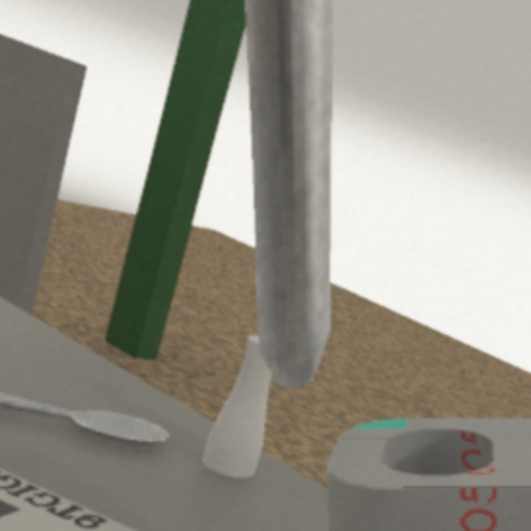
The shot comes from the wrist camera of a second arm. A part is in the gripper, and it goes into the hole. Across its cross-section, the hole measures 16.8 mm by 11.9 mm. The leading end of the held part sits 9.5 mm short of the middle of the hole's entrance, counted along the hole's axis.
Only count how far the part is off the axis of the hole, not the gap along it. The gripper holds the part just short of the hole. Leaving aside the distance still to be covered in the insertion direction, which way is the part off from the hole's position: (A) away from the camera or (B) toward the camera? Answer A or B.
B
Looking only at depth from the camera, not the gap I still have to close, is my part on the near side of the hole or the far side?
It's on the near side.
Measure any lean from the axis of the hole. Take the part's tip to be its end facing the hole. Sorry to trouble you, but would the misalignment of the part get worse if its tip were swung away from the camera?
Yes
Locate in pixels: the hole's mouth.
(438,450)
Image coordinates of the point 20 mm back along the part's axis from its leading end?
(293,178)
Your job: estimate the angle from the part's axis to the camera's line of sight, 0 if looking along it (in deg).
61.1
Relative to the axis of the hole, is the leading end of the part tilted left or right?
Left
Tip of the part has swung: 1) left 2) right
1
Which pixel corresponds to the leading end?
(296,372)
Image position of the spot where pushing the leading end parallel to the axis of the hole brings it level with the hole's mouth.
(301,460)
